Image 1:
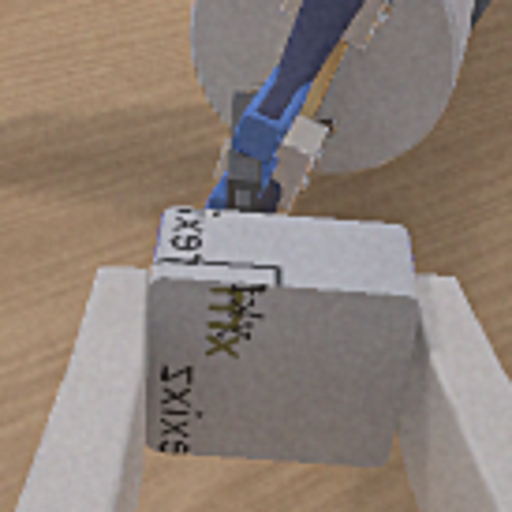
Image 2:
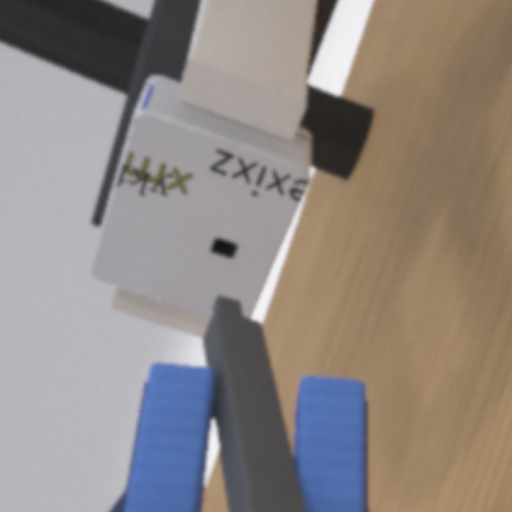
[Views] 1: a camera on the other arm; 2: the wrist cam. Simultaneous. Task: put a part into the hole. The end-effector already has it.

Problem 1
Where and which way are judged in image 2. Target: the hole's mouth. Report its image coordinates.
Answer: (224, 248)
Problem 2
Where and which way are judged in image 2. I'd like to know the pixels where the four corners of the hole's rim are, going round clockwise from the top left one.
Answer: (215, 236), (238, 244), (232, 259), (209, 251)
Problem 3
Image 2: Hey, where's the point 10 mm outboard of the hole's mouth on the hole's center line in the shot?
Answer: (219, 277)
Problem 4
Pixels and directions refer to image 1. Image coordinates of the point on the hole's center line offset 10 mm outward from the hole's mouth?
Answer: (288, 292)
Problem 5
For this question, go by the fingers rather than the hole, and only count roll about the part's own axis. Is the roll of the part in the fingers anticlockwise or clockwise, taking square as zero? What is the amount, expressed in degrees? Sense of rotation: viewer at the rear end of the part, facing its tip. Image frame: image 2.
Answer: Can't tell exactly from this view: probably between 32 degrees clockwise and 2 degrees clockwise. I'd look again from closer, or from another side.
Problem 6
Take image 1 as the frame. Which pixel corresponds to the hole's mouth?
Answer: (287, 334)
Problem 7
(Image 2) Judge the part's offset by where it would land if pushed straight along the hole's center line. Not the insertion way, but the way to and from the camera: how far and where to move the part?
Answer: 7.7 mm farther from the camera
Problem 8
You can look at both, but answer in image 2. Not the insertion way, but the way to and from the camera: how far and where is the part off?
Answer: 7.7 mm too close to the camera
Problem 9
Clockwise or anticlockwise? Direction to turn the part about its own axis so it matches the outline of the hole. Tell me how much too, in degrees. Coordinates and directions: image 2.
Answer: Unclear from this view: somewhere between 4 degrees clockwise and 26 degrees anticlockwise. A closer look or another angle would help.
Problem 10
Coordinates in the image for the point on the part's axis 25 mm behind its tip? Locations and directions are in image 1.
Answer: (244, 163)
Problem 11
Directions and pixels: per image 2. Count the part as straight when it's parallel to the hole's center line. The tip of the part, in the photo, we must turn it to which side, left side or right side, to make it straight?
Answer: right
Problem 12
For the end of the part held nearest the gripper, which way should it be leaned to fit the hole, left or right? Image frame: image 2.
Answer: left
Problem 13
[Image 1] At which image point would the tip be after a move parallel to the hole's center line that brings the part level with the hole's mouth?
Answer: (233, 330)
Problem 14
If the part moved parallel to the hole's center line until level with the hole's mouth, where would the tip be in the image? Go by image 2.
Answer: (239, 209)
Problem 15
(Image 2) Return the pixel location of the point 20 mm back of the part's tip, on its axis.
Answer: (243, 391)
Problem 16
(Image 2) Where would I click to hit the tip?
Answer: (226, 304)
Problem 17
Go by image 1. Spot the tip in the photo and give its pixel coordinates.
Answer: (242, 215)
